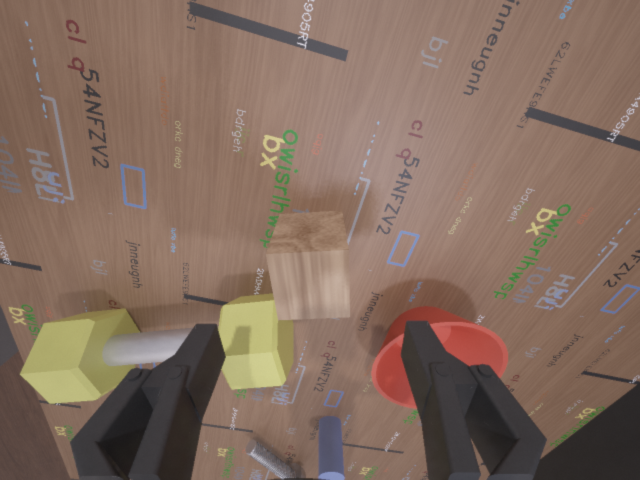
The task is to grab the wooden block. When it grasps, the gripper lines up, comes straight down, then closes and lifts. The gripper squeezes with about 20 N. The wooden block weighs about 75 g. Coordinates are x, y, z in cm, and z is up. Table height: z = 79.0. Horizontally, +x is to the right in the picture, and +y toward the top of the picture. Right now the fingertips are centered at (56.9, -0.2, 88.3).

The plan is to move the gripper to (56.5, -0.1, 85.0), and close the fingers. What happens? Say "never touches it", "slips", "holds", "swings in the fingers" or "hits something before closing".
never touches it

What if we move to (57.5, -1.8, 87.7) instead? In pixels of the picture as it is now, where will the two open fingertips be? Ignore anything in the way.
(243, 354) and (408, 352)

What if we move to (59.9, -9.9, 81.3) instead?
(301, 355) and (400, 354)

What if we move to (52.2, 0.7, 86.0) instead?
(146, 293) and (305, 291)

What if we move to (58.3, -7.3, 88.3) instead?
(266, 425) and (410, 424)
